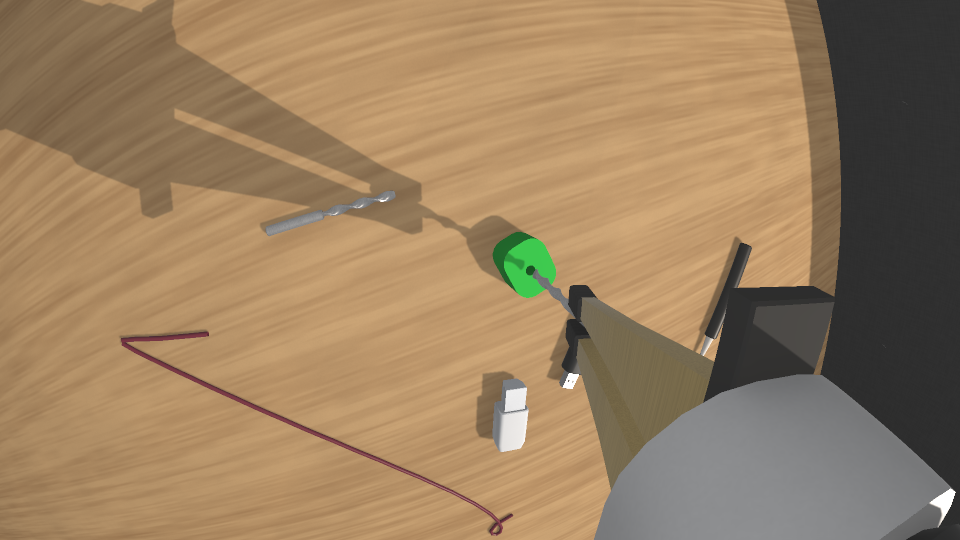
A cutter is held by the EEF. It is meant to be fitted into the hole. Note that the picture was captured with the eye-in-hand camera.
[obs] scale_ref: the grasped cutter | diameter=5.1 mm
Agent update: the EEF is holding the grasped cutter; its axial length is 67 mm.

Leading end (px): (535, 273)
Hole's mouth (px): (530, 270)
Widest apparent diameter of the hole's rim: 10 px
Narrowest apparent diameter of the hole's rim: 9 px
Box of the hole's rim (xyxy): [525, 265, 535, 275]
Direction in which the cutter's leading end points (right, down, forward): [-0.28, -0.35, 0.89]
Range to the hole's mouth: 21.0 cm
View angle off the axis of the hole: 28.5 deg
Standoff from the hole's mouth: 6 mm
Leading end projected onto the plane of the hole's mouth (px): (530, 270)
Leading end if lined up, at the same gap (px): (535, 273)
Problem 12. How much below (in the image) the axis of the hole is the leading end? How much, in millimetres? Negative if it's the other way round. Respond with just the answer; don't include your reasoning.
0
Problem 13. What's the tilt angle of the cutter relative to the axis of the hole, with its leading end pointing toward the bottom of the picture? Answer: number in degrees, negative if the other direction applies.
-5.1
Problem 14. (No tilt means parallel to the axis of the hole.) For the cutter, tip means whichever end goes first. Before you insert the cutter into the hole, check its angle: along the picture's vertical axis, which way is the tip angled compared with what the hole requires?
Up
